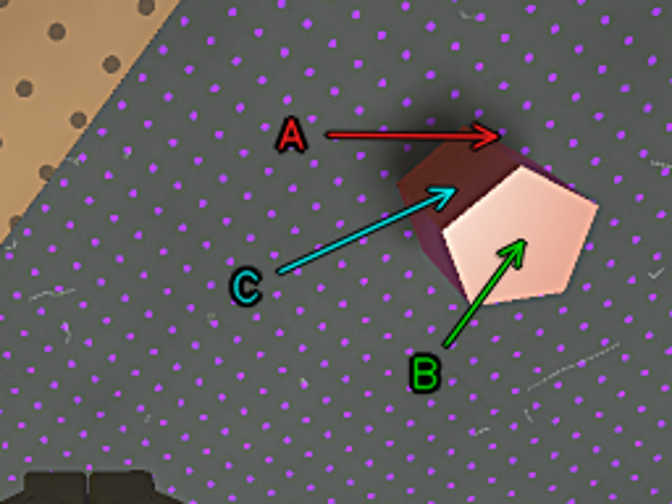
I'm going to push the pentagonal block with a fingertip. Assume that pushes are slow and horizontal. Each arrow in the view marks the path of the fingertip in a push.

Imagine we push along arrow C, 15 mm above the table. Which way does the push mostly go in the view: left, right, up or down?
right

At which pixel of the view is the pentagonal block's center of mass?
[489, 215]

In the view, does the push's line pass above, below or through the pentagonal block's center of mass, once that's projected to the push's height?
Above it

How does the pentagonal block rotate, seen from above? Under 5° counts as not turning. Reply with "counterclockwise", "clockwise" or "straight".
clockwise
